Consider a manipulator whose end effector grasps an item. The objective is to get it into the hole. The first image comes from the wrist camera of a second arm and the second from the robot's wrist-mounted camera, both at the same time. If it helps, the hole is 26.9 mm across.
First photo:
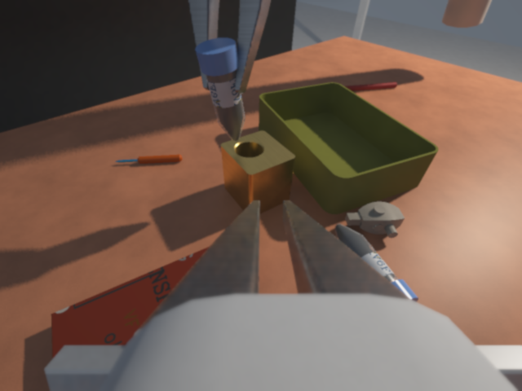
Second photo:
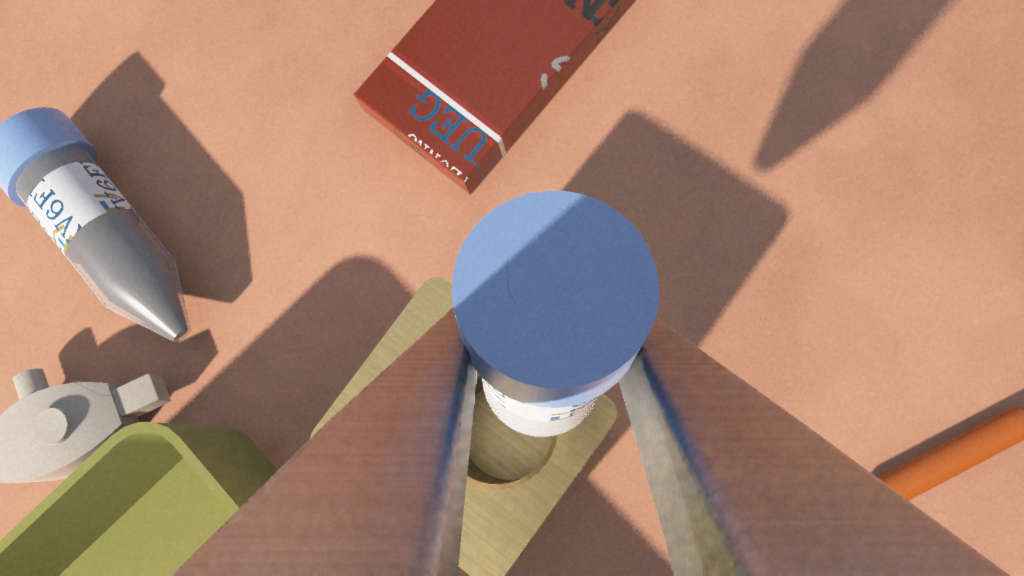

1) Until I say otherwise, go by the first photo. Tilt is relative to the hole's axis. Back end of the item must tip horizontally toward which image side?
Right
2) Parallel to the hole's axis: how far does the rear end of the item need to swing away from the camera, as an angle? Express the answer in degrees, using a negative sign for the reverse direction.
5
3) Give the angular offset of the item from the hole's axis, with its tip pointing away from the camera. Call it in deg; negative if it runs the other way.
5
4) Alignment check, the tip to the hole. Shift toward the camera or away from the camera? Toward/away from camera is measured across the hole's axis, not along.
Away
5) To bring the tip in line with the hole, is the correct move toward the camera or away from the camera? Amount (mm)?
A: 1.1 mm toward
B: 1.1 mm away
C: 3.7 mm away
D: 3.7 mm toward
B
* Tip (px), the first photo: (235, 139)
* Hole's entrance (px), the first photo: (249, 148)
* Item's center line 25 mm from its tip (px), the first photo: (230, 116)
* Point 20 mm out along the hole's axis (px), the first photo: (249, 130)
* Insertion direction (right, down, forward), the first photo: [-0.02, 0.72, 0.69]
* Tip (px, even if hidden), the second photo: (538, 397)
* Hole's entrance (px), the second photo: (496, 425)
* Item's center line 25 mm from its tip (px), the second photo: (542, 373)
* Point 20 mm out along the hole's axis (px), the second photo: (485, 423)
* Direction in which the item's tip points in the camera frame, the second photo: [0.00, 0.30, 0.95]
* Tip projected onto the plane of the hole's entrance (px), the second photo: (541, 400)
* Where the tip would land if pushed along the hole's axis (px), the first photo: (236, 149)
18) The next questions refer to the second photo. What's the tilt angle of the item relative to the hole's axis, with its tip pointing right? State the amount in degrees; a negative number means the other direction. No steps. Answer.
-5
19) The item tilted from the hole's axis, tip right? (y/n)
No
